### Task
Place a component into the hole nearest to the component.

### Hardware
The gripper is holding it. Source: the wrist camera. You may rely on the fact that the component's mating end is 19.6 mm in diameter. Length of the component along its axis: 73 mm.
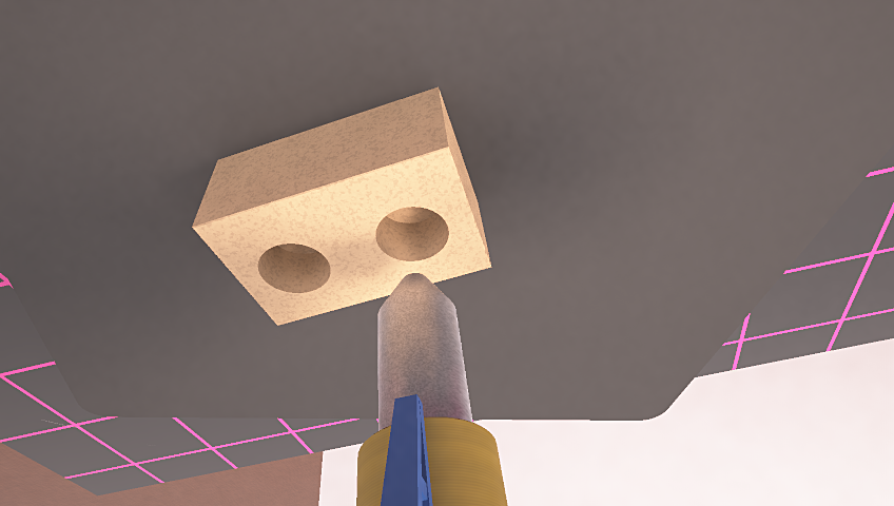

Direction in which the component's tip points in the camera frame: [-0.09, -0.67, 0.73]
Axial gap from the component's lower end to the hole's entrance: 14 mm
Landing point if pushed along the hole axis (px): (412, 246)
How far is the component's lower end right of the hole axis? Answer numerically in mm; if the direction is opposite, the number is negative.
0
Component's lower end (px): (414, 282)
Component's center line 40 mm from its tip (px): (425, 419)
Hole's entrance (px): (412, 235)
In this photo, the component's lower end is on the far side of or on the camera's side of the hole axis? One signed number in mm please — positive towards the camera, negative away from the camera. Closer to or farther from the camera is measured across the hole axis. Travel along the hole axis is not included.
-4
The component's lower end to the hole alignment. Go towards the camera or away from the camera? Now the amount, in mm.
Towards, 4 mm
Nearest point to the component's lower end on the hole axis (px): (414, 270)
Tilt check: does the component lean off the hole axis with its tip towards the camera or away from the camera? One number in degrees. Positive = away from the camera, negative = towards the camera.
0.9
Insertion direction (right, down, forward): [-0.08, -0.68, 0.72]
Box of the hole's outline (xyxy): [375, 206, 448, 261]
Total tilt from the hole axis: 1.0°
